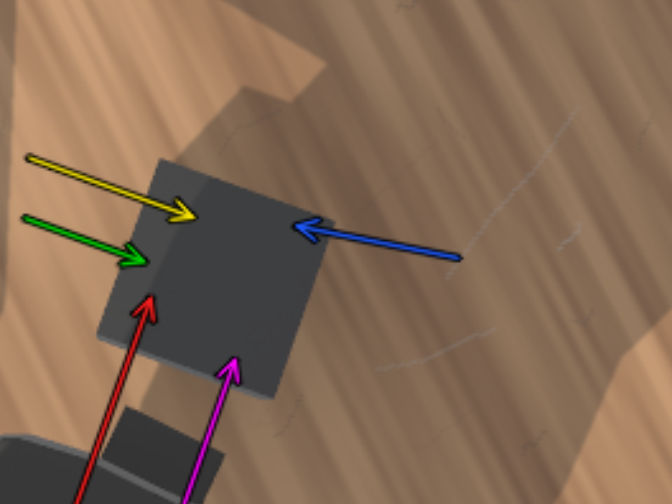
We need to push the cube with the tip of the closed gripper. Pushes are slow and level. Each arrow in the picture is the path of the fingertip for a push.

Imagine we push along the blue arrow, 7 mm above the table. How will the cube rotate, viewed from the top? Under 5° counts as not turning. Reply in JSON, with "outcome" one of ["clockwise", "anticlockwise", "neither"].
{"outcome": "anticlockwise"}
